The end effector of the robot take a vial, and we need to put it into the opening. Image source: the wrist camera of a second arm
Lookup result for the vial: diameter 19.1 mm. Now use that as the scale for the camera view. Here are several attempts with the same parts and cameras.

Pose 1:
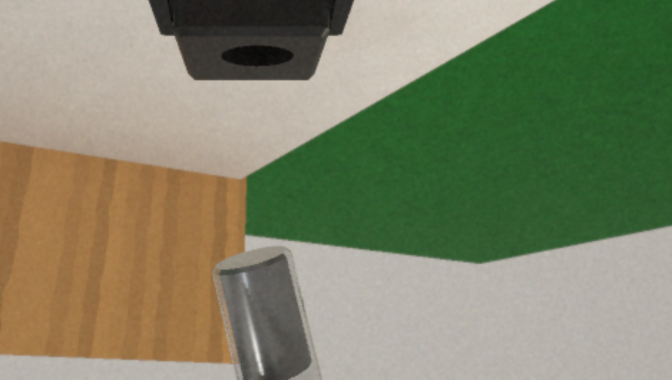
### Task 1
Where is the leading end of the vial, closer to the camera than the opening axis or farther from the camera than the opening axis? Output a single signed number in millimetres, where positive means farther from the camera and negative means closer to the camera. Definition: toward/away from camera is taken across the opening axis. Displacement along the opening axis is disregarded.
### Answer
-7.8
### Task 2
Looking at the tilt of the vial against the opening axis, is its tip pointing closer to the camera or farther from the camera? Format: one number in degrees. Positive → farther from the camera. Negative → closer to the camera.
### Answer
-11
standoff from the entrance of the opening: 51.5 mm

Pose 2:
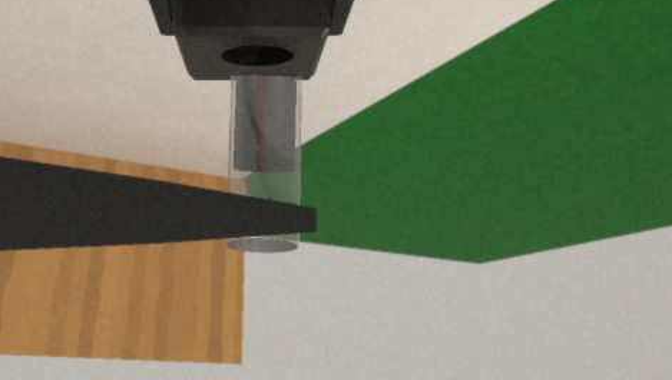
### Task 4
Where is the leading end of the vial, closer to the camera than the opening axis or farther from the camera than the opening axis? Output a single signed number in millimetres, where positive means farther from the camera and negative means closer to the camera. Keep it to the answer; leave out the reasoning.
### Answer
-0.8
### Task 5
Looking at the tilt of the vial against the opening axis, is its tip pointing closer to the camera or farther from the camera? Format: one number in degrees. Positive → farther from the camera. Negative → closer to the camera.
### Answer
-11
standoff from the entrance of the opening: 5.3 mm

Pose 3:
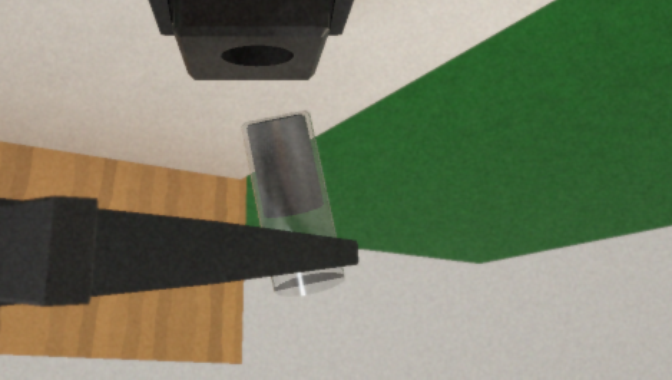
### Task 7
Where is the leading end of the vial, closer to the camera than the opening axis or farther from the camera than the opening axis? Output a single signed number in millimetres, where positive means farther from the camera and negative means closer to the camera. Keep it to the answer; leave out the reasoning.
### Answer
4.2
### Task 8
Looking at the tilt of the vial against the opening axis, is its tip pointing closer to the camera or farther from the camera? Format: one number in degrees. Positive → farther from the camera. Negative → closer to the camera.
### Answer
-12
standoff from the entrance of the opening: 15.7 mm

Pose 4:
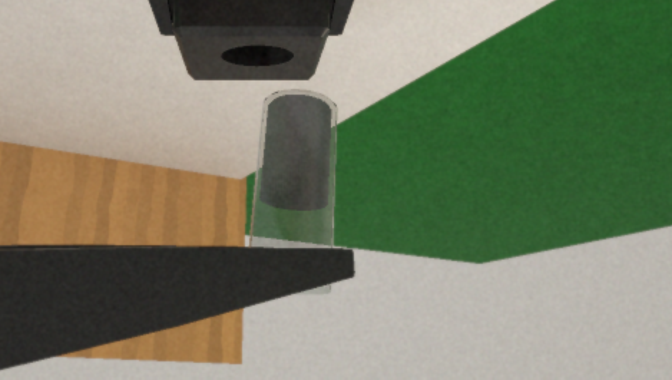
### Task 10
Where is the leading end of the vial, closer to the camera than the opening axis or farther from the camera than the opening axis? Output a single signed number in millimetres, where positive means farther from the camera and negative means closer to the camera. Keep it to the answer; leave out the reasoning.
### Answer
-6.2
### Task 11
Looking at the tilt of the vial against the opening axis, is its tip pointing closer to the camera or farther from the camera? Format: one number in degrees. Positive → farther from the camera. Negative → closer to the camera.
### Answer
11
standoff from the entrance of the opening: 14.5 mm

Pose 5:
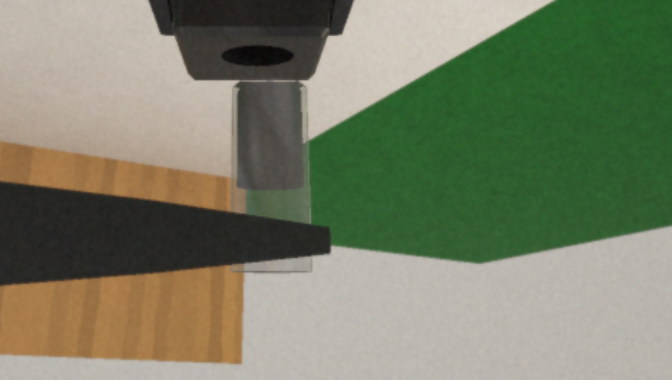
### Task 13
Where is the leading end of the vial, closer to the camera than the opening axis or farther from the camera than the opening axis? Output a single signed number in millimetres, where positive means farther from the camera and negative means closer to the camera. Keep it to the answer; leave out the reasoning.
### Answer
-9.0
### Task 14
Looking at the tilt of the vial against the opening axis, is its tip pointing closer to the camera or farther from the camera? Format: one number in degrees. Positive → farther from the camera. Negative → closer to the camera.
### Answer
0
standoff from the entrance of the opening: 10.4 mm

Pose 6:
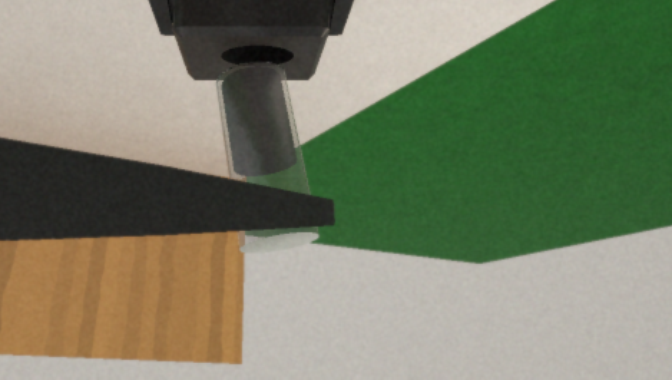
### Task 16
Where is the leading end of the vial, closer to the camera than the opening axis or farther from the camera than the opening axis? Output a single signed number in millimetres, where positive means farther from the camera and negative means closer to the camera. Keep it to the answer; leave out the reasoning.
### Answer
0.6
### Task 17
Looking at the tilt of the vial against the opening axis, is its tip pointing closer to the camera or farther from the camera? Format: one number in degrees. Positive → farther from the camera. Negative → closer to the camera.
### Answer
10
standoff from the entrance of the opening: 5.4 mm
